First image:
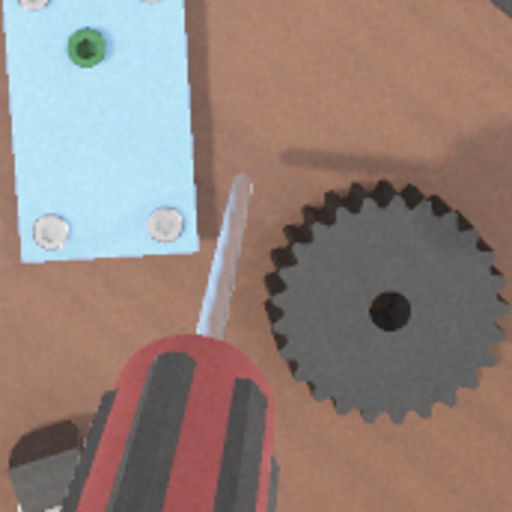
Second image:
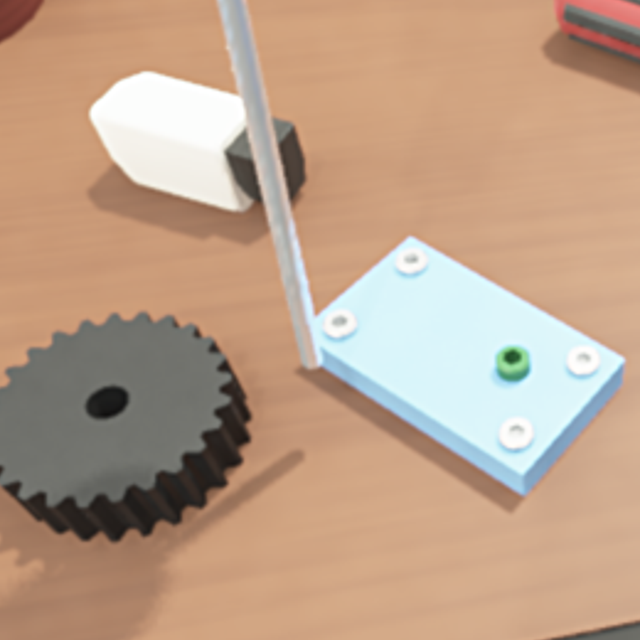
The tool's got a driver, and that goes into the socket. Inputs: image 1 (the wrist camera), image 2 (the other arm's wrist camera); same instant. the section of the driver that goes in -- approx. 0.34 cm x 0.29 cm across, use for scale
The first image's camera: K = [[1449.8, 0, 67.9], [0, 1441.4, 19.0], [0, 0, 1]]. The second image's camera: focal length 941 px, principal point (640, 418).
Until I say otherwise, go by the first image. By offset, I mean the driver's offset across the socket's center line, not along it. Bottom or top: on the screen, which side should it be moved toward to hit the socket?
top

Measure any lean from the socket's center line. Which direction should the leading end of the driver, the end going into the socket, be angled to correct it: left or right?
left

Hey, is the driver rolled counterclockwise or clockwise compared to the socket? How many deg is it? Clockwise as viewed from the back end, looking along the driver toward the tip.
Unclear from this view: somewhere between 12° clockwise and 23° counterclockwise. A closer look or another angle would help.

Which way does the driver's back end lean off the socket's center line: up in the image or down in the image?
down

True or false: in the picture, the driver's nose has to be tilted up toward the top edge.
False

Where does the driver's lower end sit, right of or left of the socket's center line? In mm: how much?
right, 26 mm

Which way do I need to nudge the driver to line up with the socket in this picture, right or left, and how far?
Left, 26 mm
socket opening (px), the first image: (86, 49)
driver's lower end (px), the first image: (243, 182)
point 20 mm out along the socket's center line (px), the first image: (85, 66)
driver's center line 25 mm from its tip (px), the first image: (232, 230)
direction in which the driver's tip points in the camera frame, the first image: [0.18, -0.19, 0.97]
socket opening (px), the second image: (512, 357)
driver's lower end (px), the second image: (312, 363)
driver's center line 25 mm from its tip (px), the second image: (286, 244)
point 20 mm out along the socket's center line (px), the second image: (504, 283)
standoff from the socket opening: 6 mm
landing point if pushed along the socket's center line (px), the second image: (321, 384)
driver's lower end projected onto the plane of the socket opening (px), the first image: (239, 173)
